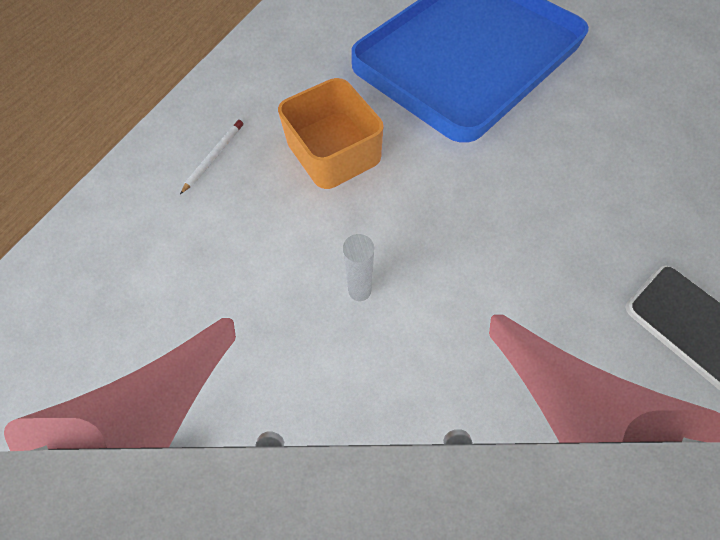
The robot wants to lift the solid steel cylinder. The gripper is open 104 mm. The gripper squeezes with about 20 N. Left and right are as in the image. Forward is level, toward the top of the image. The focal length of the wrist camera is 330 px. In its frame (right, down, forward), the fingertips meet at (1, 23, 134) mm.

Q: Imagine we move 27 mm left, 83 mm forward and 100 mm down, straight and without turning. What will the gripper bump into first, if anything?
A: Nothing

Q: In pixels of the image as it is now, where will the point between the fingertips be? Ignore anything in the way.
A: (328, 250)

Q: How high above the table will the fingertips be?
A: 103 mm

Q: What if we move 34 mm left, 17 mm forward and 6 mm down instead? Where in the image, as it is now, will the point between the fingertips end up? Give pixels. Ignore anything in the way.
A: (285, 293)

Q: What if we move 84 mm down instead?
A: (363, 355)
